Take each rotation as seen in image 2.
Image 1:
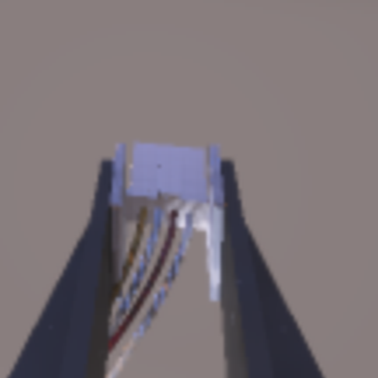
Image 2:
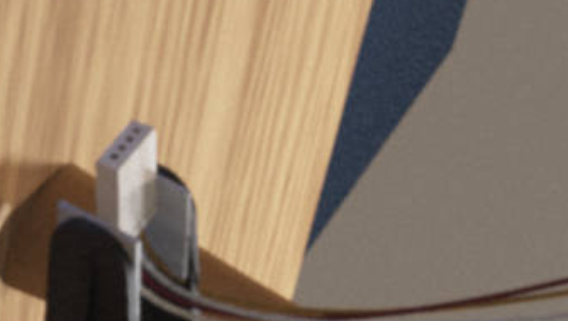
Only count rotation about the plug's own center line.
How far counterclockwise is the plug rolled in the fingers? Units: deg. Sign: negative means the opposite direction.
6
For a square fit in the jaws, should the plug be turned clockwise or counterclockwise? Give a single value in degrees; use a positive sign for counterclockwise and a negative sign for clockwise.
-6
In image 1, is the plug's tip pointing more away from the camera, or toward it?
away
